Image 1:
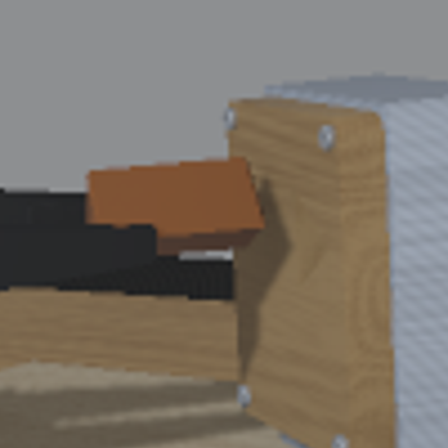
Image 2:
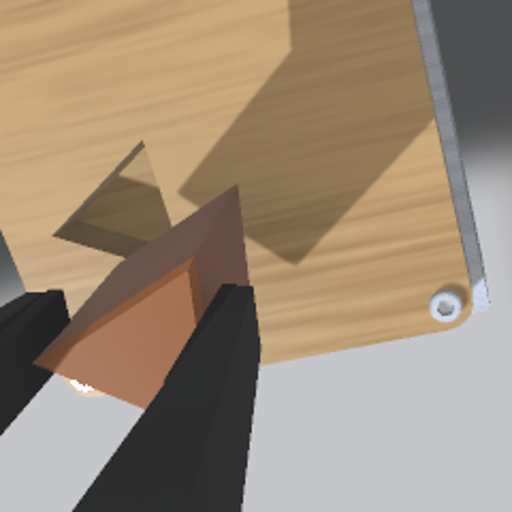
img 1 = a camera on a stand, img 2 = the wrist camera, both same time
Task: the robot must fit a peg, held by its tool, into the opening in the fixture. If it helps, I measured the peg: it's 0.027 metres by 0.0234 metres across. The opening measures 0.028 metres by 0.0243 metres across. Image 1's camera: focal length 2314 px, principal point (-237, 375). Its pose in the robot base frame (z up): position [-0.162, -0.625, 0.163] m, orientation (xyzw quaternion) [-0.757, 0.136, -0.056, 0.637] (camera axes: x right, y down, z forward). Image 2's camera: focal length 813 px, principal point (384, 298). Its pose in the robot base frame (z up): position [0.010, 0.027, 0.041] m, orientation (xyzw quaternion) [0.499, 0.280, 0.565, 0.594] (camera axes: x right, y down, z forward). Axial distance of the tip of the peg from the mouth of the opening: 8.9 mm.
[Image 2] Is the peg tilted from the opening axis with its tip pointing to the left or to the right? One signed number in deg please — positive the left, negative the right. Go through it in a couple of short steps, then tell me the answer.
Tip at (204, 256)
30 mm back along its center line: (171, 315)
If it were straight, that would be at (151, 320)
The difference has a component of 20.7 px to the right
At about 6.53 px/mm, that's 20.7 / 6.53 = 3.2 mm
Its back end leans asin(3.2 / 30) = 6° that way, so its tip points to the left
Answer: 6
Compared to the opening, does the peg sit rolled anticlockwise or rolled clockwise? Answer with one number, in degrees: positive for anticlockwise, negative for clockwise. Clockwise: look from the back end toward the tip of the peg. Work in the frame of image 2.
-10
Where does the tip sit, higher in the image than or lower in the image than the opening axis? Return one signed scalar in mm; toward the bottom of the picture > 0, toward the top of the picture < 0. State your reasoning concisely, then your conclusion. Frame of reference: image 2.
Tip at (204, 256), opening at (127, 219)
Gap along the axis ≈ 8.9 mm
Pushed straight in, it lands at (216, 242)
Its miss has a component of 21.4 px toward the bottom of the picture
Scale that way ≈ 4.96 px/mm
Offset = 21.4 / 4.96 = 4.3 mm
Answer: 4.3
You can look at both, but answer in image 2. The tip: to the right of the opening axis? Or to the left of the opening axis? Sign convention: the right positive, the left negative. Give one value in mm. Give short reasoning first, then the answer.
Tip at (204, 256), opening at (127, 219)
Gap along the axis ≈ 8.9 mm
Pushed straight in, it lands at (216, 242)
Its miss has a component of 86.7 px to the right
Scale that way ≈ 5.05 px/mm
Offset = 86.7 / 5.05 = 17.2 mm
Answer: 17.2
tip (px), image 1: (254, 210)
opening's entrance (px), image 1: (306, 242)
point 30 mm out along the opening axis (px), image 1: (200, 254)
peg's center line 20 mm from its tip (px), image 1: (183, 217)
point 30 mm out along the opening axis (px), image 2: (61, 271)
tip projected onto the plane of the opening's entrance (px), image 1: (285, 207)
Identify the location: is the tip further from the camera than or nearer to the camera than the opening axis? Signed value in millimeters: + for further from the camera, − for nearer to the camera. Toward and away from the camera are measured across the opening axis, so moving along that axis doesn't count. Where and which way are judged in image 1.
14.4
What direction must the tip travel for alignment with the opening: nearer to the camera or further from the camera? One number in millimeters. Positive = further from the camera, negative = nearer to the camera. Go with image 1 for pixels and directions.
-14.4
